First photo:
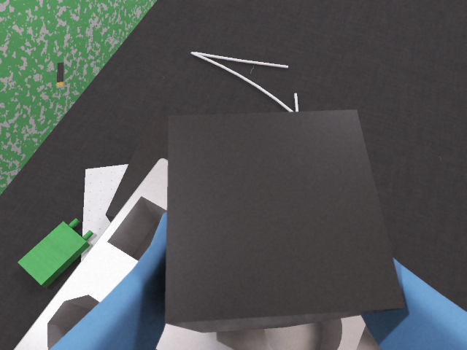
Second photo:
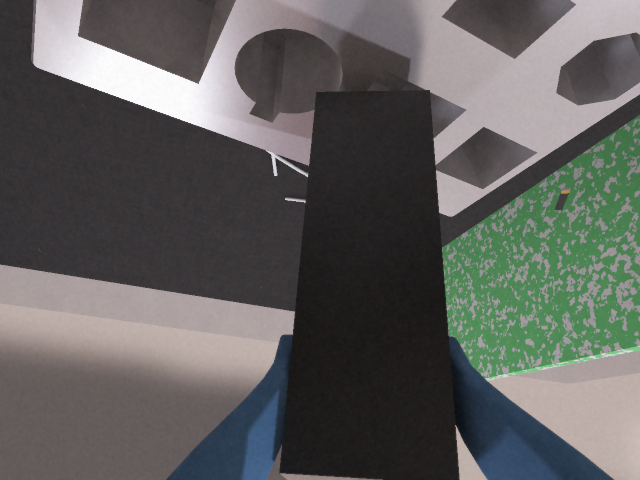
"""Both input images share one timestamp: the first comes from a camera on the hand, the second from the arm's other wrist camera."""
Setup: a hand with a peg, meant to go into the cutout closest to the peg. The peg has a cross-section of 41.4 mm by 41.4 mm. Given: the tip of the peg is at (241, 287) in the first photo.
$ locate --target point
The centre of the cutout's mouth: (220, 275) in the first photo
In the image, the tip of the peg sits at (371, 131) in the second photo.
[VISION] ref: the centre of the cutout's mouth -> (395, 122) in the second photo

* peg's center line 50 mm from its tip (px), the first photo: (247, 270)
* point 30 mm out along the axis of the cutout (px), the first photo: (217, 263)
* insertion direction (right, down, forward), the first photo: [0.01, 0.45, 0.89]
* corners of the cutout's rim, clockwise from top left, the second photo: (384, 69), (466, 109), (404, 163), (329, 133)
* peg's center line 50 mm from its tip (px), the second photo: (370, 236)
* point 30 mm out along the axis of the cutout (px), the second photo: (399, 178)
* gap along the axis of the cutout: 12.9 mm
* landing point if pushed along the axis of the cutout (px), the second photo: (370, 107)
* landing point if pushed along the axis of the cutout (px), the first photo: (240, 290)
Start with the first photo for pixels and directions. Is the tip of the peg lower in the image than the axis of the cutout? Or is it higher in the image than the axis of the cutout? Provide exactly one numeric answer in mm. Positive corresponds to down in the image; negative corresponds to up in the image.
+8.6
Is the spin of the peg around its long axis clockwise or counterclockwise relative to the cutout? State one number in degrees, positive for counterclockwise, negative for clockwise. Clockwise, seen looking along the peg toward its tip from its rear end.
+33.6
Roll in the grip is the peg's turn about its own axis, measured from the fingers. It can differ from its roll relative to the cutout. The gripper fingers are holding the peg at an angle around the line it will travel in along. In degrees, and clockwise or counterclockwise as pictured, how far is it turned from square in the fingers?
2.9 degrees, counterclockwise
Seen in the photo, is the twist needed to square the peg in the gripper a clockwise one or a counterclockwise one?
It's a clockwise twist.
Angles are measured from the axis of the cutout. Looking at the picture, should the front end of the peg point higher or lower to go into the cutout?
lower
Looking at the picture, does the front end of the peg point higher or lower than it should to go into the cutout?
higher
